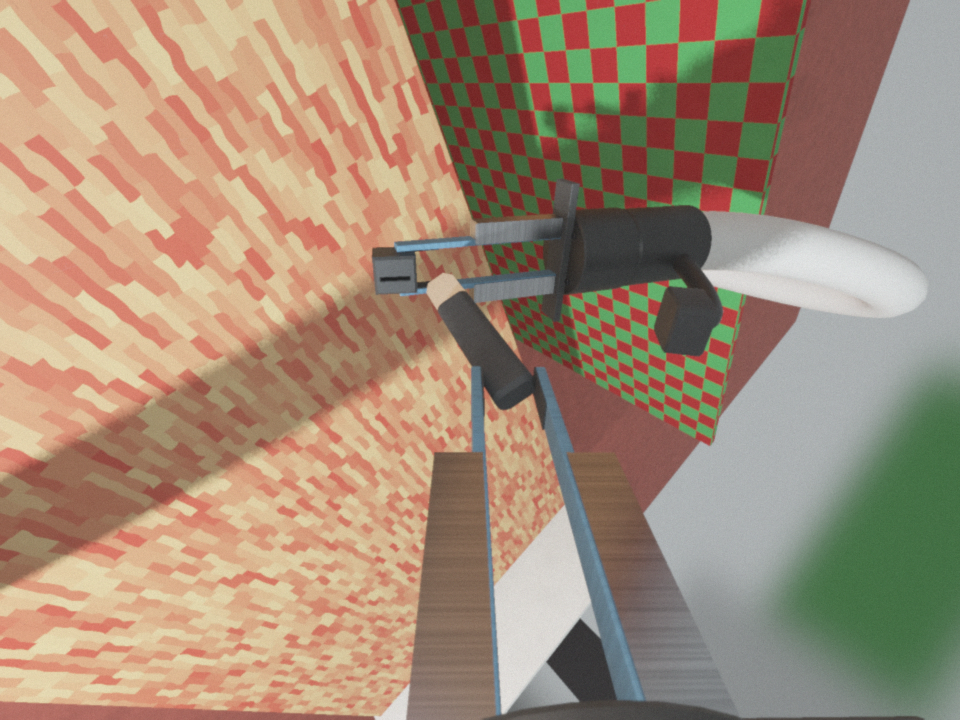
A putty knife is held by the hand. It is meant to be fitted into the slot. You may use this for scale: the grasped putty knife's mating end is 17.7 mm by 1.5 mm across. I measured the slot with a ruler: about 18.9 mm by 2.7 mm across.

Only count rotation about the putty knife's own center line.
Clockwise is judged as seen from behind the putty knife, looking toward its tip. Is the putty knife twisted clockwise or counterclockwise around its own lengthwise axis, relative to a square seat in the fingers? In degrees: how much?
counterclockwise, 29.0 degrees

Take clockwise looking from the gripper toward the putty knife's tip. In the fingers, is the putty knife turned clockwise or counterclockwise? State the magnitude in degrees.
counterclockwise, 29.0 degrees
